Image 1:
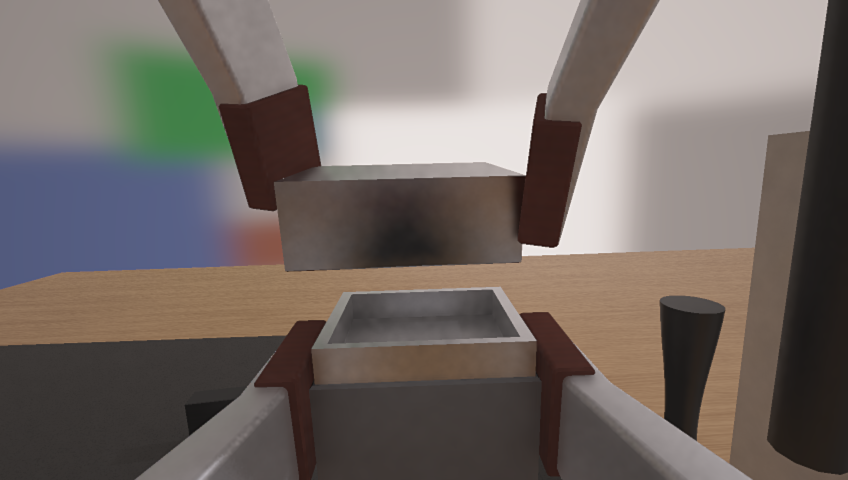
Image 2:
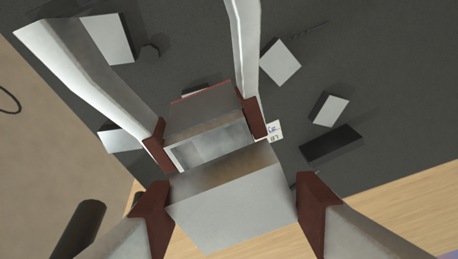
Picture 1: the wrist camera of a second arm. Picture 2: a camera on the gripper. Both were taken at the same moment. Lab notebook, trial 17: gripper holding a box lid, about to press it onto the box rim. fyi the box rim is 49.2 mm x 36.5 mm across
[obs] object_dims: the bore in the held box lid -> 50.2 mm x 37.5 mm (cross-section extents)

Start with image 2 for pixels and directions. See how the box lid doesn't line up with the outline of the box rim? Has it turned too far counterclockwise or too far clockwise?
counterclockwise

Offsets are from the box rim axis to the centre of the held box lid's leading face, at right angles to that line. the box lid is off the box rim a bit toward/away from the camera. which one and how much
away, 8.8 mm

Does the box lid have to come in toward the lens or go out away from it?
in

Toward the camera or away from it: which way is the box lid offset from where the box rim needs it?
Away

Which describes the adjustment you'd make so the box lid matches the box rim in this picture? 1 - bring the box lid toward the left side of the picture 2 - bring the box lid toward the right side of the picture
1

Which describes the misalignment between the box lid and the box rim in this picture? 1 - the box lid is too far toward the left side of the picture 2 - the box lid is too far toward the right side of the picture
2

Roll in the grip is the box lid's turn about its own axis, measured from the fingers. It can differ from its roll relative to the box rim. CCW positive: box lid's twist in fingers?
+19°

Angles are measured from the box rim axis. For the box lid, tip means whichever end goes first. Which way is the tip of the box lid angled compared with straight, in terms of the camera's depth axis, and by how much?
Away from the camera, 4°
